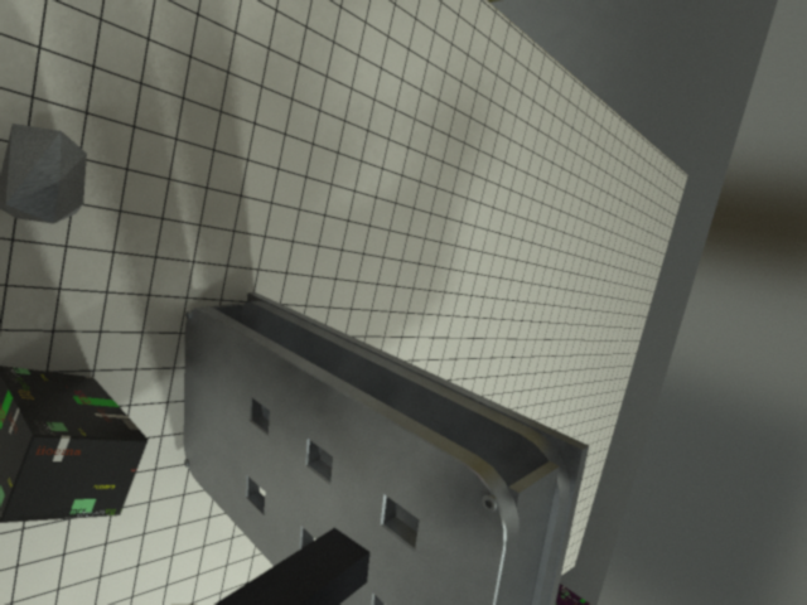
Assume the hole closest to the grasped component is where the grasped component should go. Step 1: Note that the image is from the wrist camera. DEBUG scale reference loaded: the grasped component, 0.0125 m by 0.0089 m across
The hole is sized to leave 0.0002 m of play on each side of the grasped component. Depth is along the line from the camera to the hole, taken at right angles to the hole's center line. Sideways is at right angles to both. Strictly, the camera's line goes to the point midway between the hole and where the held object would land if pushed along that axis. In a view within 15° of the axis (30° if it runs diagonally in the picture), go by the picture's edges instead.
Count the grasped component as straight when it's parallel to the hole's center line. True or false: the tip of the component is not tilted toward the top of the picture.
False

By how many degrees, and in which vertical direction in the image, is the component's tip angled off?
4.7° up

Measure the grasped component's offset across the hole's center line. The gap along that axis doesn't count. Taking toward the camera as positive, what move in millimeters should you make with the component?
-2.0 mm

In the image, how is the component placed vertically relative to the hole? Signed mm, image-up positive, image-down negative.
-0.9 mm

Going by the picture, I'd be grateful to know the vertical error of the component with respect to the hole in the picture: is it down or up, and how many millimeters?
Down, 0.9 mm

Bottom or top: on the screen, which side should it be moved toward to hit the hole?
top

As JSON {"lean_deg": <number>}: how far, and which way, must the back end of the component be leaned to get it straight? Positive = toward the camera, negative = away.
{"lean_deg": -3.9}

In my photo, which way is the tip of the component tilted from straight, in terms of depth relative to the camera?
Away from the camera

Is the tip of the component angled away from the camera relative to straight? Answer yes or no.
yes
